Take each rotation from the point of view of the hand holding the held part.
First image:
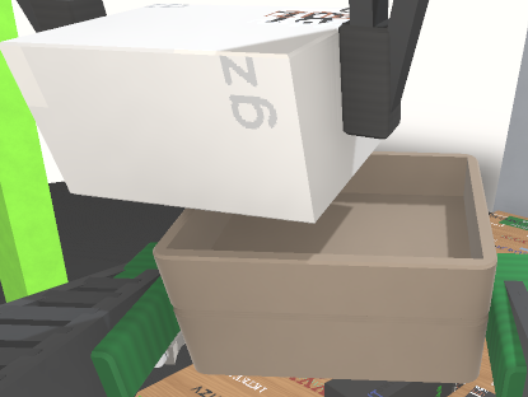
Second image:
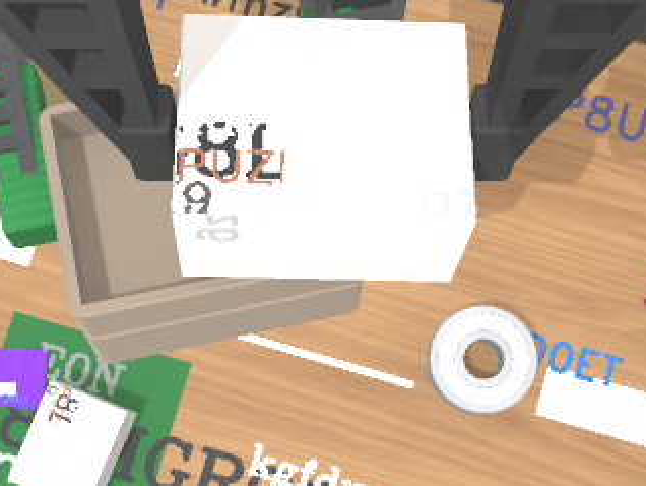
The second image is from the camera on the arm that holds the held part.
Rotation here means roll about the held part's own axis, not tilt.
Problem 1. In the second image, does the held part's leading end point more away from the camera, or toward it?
away

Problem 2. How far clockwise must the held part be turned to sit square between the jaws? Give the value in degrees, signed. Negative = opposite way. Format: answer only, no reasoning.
0
